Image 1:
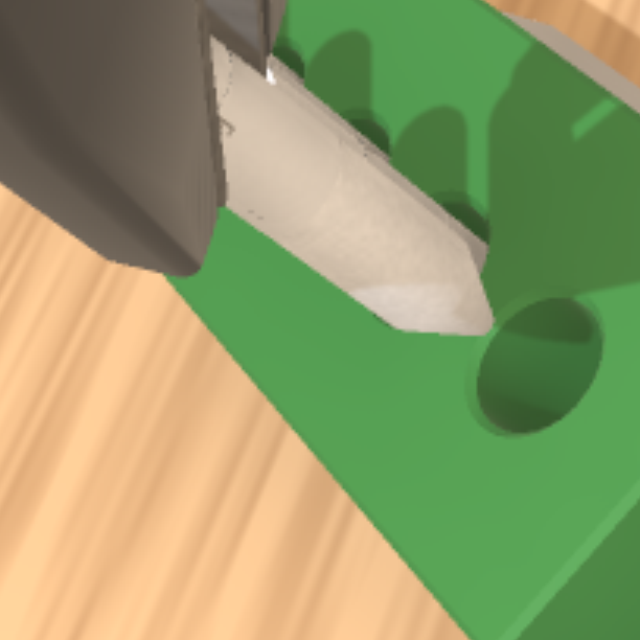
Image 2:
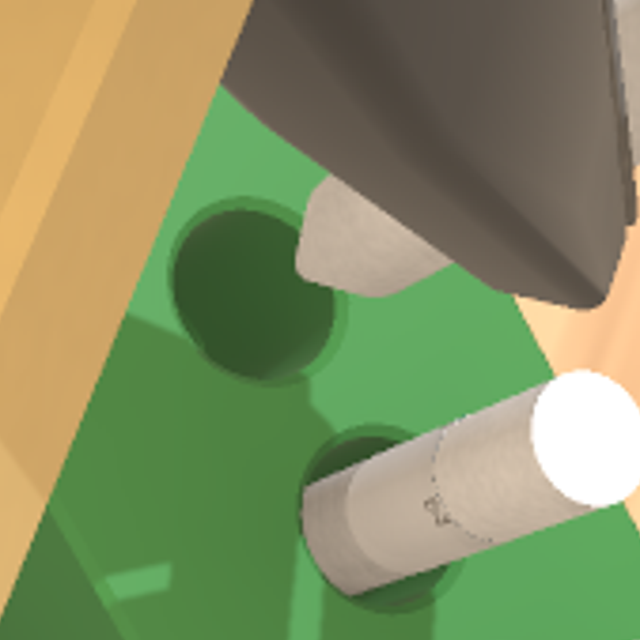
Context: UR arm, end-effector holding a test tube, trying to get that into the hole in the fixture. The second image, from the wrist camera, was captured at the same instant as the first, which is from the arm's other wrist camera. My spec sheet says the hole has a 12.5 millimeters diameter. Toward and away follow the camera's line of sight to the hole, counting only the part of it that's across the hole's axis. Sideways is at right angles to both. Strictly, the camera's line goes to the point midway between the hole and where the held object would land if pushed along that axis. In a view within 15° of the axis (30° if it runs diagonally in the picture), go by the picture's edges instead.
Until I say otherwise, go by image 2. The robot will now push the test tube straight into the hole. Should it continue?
Yes. It's lined up and straight, so guide it straight in.
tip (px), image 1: (482, 324)
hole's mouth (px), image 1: (533, 360)
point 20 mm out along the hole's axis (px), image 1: (388, 249)
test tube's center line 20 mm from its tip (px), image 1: (328, 206)
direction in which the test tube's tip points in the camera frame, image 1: [0.61, 0.40, 0.68]
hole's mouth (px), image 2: (260, 291)
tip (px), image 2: (309, 265)
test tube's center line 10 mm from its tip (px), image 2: (381, 224)
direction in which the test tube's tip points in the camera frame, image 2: [-0.61, 0.20, 0.76]
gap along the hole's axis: 7 mm
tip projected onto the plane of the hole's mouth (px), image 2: (262, 292)
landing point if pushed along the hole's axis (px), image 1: (531, 361)
